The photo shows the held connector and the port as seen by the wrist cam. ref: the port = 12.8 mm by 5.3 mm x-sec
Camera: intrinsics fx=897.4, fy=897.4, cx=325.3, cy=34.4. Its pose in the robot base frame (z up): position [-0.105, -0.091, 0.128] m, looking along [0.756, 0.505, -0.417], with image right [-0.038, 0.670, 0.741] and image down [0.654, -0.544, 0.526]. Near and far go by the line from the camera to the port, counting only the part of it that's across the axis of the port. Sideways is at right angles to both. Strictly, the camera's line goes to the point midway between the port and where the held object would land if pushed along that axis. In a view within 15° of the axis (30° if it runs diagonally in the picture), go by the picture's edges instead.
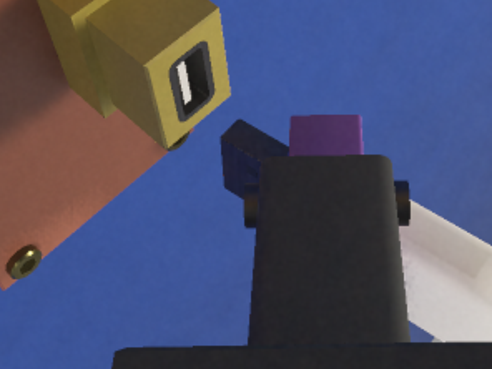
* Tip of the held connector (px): [230, 153]
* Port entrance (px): [192, 82]
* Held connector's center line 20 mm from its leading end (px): [346, 222]
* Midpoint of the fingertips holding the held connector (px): [326, 185]
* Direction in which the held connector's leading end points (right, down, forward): [-0.82, -0.42, 0.38]
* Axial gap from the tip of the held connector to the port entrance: 11.5 mm
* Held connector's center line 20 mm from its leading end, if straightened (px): [334, 239]
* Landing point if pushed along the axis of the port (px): [177, 108]
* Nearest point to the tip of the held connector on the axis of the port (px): [247, 126]
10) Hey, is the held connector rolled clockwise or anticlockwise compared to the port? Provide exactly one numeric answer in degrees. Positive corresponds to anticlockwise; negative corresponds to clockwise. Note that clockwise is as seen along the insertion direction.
-6
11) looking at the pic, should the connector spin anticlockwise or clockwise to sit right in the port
anticlockwise
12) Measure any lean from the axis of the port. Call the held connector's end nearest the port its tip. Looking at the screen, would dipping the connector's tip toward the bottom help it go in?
No
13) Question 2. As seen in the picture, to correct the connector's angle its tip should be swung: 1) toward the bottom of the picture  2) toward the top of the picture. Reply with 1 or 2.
2
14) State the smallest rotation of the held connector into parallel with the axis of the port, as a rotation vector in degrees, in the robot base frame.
[7, 3, 0]
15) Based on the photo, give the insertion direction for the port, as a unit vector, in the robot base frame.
[0.00, 0.00, -1.00]
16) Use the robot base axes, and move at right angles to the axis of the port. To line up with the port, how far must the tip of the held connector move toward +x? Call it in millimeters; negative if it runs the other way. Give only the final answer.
-3.1
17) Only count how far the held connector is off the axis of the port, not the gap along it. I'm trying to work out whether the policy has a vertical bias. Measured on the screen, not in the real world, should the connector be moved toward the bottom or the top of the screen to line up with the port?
Top
